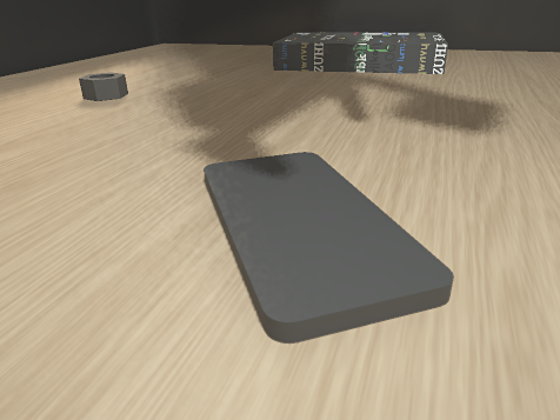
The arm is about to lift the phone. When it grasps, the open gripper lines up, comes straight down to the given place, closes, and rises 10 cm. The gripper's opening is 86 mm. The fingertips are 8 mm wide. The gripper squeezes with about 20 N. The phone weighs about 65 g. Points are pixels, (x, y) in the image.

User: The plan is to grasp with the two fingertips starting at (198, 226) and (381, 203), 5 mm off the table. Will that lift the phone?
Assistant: Yes.
